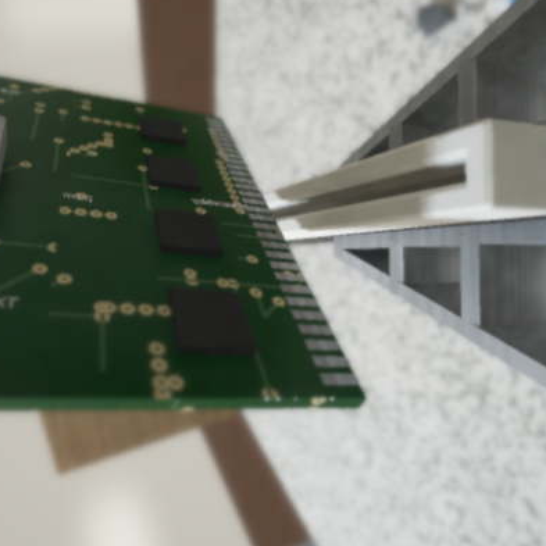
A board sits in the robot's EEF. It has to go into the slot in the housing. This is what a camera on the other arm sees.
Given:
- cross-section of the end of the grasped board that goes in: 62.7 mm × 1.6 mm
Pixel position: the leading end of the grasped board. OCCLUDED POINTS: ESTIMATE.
(267, 210)

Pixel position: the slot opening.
(279, 210)

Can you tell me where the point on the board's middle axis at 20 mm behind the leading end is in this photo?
(126, 192)

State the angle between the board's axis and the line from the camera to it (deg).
65.7

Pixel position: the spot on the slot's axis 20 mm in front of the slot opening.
(140, 205)

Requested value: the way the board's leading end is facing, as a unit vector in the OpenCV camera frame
[0.95, 0.10, 0.29]

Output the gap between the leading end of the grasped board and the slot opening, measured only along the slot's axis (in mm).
1.8

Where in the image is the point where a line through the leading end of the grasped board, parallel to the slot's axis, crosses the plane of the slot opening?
(279, 211)

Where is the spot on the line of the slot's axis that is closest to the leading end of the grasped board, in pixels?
(267, 210)

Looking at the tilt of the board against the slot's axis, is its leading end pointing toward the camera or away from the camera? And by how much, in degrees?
0.6° toward

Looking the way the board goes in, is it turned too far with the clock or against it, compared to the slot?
With it

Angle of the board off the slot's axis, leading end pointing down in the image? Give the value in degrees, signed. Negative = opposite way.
4.7

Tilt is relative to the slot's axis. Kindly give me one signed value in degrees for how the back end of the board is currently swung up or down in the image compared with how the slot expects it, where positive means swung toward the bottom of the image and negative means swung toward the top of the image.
-4.7°

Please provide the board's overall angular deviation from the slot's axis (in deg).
4.7
